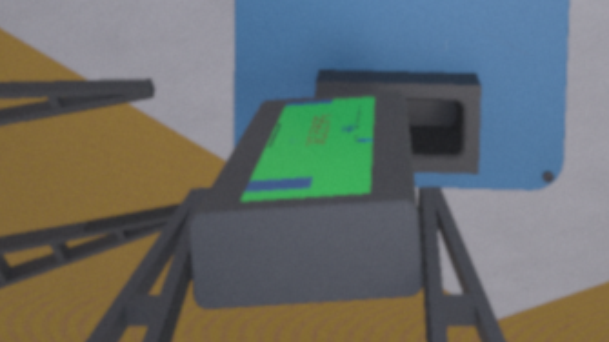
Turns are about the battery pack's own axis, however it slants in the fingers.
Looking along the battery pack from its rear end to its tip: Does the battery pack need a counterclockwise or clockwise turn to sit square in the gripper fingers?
clockwise
